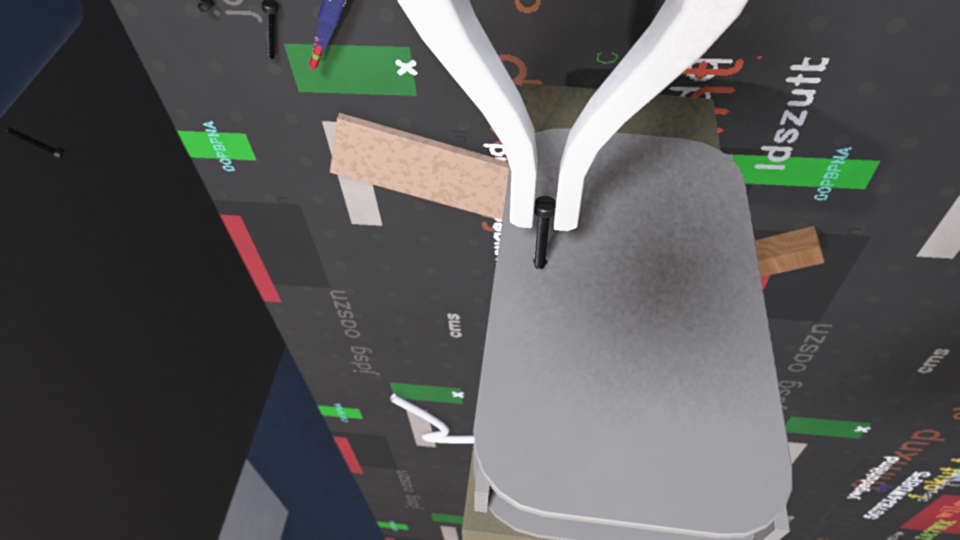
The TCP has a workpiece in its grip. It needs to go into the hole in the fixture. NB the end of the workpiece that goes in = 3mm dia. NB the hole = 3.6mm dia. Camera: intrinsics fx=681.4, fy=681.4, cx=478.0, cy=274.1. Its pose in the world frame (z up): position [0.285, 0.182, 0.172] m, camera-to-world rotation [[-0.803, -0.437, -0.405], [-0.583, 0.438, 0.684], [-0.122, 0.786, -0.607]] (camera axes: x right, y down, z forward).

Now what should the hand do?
Move the workpiece 3 mm further from the camera. Then slide it straight in.
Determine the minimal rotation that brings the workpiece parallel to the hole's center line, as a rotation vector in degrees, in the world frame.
[-2, -1, -1]
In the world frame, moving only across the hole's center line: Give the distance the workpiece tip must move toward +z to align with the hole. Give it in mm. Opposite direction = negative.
-3
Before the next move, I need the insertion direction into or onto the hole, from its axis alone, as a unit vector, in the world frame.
[-0.58, 0.82, 0.00]
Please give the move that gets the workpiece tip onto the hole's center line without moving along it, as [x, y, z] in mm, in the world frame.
[-0.1, -0.1, -3.4]
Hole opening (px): (540, 259)
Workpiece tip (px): (539, 265)
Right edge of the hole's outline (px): (547, 260)
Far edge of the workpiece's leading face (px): (540, 261)
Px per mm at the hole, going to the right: 3.7
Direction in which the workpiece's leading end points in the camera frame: [0.01, 0.64, 0.77]
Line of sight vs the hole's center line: 39°
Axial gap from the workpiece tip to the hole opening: 2 mm
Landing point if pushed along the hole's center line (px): (539, 269)
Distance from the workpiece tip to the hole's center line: 3 mm
